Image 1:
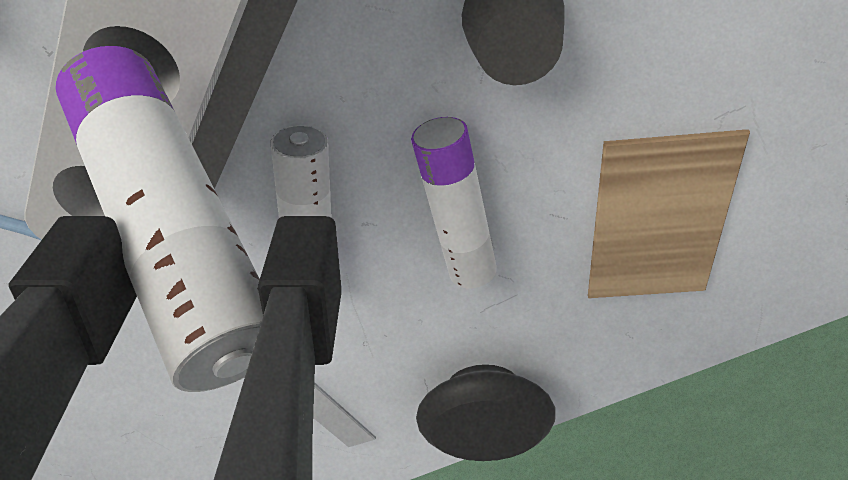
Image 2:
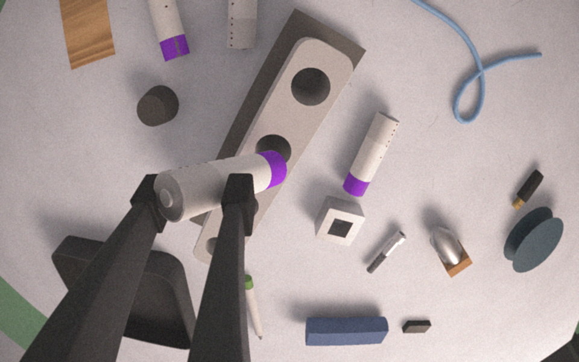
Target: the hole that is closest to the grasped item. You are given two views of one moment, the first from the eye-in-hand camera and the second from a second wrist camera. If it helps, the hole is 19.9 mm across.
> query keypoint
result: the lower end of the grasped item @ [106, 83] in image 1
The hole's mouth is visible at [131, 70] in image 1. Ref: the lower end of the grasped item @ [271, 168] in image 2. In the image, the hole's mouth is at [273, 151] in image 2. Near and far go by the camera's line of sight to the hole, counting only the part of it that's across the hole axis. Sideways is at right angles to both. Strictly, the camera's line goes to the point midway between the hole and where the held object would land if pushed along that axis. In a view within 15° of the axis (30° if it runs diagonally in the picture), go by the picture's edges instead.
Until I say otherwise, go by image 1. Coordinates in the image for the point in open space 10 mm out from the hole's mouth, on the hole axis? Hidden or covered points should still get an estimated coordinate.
[116, 95]
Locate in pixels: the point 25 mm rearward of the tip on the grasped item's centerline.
[148, 174]
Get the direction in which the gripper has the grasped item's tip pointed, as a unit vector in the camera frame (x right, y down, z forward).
[-0.50, -0.75, 0.43]
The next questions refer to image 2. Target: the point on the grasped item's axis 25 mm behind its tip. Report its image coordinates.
[240, 176]
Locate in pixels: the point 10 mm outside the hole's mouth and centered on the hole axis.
[272, 159]
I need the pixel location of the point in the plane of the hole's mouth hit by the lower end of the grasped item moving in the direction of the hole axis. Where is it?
[273, 158]
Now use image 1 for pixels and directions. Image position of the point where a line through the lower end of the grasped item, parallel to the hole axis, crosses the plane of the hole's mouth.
[126, 53]
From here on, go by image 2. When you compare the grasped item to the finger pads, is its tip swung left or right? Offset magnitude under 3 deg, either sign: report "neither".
Right
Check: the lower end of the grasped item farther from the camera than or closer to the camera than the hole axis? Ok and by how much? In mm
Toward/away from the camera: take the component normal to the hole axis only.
3.9 mm farther
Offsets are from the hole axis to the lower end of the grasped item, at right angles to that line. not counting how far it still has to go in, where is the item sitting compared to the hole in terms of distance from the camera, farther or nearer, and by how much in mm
farther, 3.9 mm
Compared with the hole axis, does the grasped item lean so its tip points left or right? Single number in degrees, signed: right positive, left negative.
32
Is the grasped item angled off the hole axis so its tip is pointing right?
Yes
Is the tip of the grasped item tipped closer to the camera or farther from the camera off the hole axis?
Farther
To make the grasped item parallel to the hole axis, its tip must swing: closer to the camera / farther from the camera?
Closer
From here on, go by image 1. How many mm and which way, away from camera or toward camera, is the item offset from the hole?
3.0 mm toward the camera.
